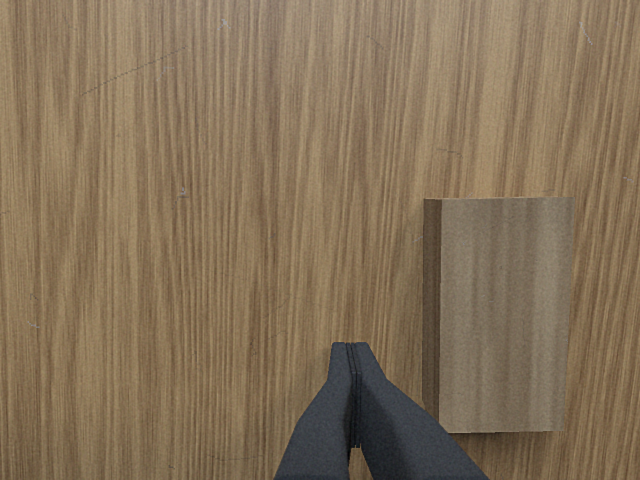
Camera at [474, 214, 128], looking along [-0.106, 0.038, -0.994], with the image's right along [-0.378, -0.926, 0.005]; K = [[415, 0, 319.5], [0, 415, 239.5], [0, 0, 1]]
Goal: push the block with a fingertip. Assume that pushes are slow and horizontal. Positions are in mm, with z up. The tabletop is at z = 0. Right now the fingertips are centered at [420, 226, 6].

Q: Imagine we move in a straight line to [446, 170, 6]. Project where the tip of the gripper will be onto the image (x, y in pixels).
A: [492, 225]

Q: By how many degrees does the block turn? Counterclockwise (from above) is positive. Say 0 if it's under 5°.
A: -24

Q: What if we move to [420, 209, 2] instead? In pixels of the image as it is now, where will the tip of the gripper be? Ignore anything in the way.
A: [397, 348]

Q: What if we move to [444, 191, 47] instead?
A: [484, 292]

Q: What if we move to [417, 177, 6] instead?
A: [504, 322]

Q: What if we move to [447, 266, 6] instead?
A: [192, 342]
